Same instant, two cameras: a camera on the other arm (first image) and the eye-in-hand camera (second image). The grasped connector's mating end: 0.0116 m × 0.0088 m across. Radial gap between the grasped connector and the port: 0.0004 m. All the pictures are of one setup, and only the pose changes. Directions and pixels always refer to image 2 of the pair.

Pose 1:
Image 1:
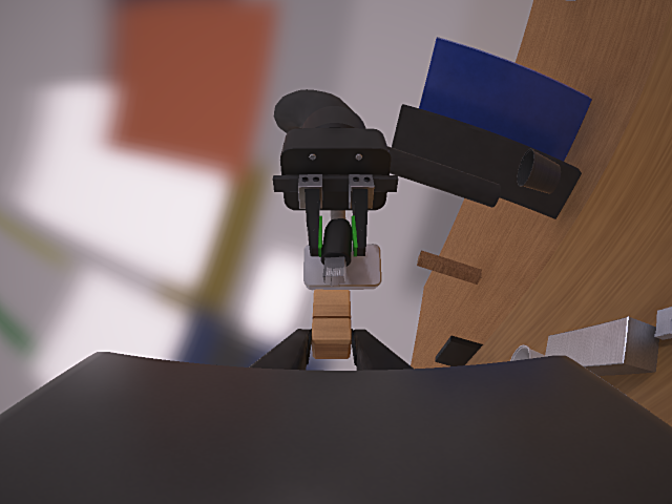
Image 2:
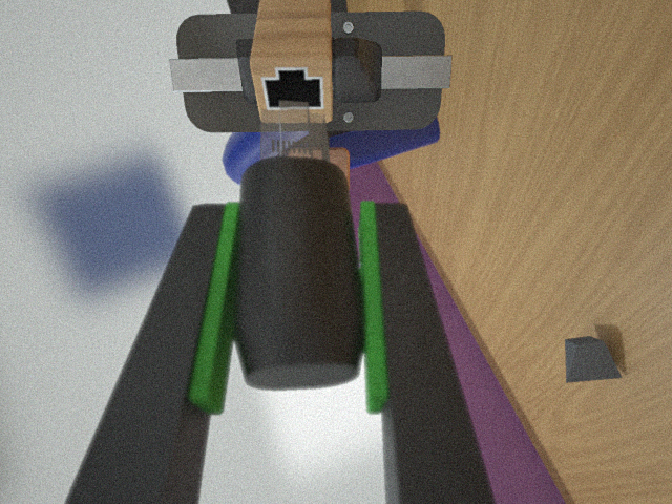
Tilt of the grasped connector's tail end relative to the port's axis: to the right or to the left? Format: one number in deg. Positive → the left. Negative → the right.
-4
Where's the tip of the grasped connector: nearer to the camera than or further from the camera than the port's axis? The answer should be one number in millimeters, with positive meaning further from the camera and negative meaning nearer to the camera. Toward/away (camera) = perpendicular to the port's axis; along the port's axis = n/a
-7
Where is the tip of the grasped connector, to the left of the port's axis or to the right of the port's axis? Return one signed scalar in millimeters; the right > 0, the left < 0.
0
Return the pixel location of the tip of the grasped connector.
(292, 125)
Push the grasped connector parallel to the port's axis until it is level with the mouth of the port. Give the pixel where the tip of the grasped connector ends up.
(295, 66)
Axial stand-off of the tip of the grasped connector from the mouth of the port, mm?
19 mm

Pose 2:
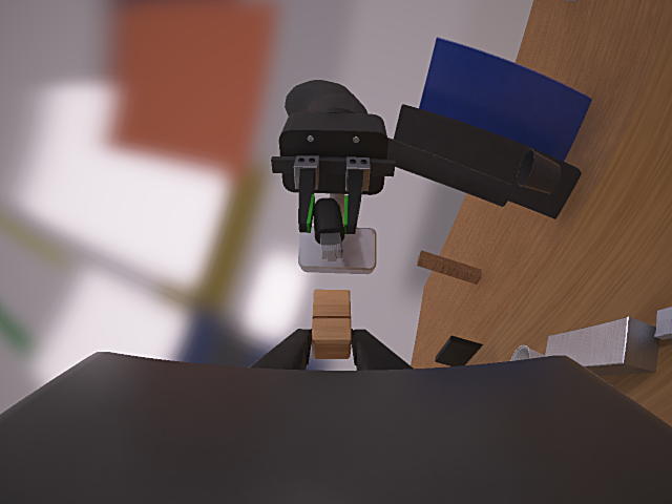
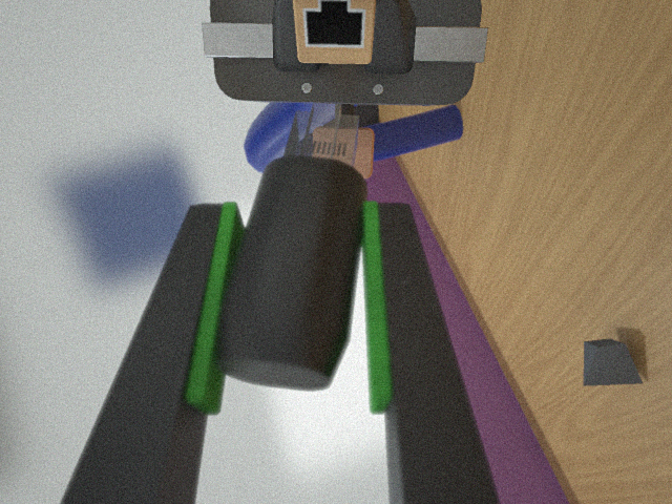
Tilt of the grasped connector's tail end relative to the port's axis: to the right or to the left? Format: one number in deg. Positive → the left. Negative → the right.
5
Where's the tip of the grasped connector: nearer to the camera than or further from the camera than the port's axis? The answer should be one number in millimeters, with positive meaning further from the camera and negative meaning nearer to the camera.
3
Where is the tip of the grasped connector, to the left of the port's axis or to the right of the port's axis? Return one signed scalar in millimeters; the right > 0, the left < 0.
0
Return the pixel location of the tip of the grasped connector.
(327, 126)
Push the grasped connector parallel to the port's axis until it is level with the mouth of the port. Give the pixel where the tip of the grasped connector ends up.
(334, 42)
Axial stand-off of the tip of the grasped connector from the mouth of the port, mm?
29 mm

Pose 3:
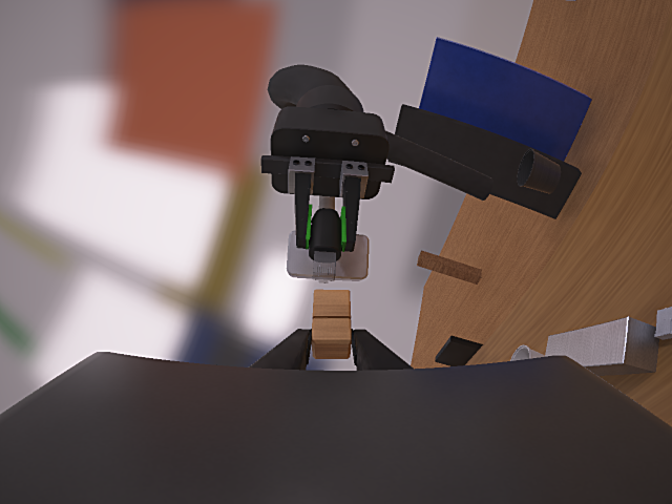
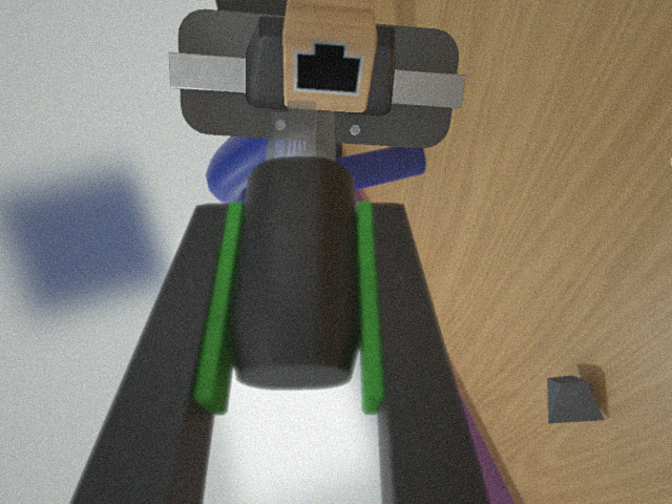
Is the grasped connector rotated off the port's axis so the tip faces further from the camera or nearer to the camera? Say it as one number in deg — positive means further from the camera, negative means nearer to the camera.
-4
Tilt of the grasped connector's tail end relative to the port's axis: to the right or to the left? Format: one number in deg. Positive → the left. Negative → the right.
-1
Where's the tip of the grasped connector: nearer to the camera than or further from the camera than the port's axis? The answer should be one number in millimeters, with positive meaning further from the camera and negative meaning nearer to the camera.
4
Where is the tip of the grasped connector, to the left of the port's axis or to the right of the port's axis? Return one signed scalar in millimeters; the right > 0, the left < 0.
-4
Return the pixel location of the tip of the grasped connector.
(303, 125)
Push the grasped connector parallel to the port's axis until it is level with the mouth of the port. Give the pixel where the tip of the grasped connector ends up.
(306, 91)
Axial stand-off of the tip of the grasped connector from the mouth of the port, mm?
12 mm

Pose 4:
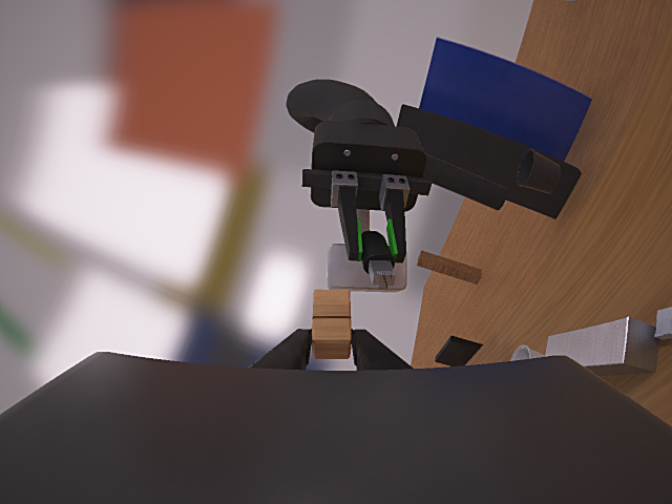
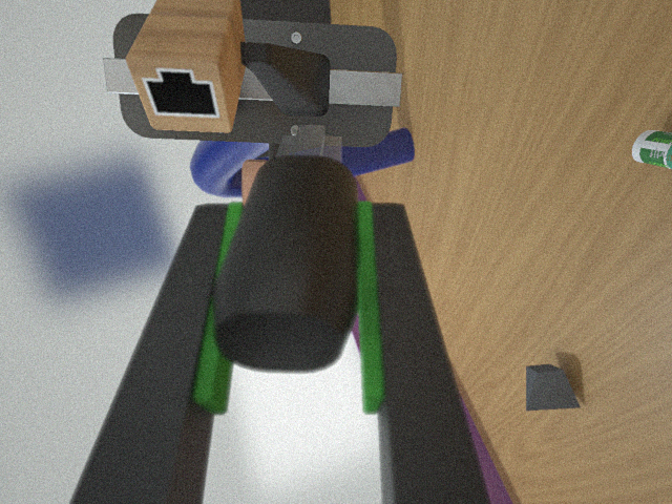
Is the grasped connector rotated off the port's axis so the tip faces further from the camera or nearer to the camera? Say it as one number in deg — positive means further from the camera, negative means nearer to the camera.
13
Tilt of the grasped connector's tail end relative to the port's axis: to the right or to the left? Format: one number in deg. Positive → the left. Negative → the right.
7
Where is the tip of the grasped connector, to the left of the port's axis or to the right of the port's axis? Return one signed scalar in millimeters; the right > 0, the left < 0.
27
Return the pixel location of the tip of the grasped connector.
(313, 150)
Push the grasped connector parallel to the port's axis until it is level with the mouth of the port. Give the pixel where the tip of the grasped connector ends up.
(314, 120)
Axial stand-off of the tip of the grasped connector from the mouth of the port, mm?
10 mm
